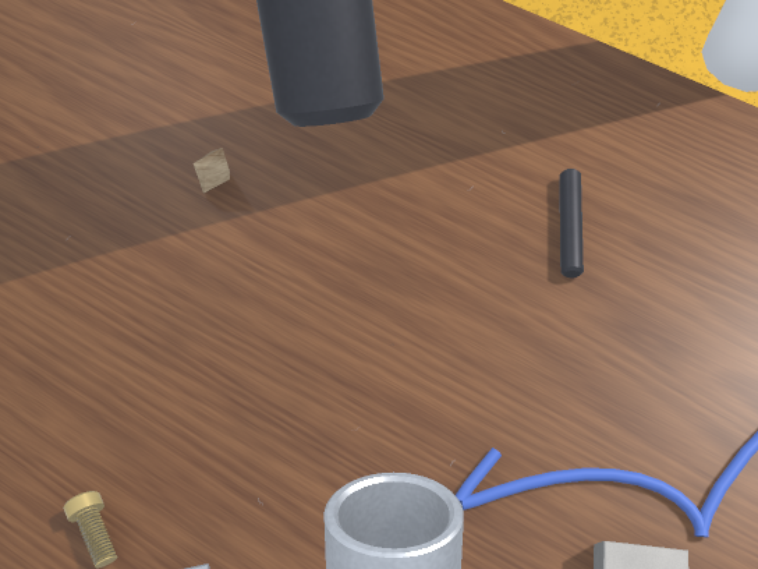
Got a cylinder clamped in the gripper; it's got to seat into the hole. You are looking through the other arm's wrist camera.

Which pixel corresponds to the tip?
[332, 120]
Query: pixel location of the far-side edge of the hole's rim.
[391, 478]
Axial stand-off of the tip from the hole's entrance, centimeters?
5.0 cm
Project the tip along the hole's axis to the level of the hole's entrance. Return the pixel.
[341, 464]
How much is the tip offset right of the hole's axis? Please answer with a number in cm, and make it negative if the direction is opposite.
-0.8
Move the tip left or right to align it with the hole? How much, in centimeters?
0.8 cm right
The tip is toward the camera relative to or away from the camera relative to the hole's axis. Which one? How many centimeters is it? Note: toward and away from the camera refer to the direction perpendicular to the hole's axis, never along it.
1.2 cm away
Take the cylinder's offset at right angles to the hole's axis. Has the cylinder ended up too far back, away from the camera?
Yes
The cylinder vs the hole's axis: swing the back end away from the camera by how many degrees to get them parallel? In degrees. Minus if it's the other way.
1
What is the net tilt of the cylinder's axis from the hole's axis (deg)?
7
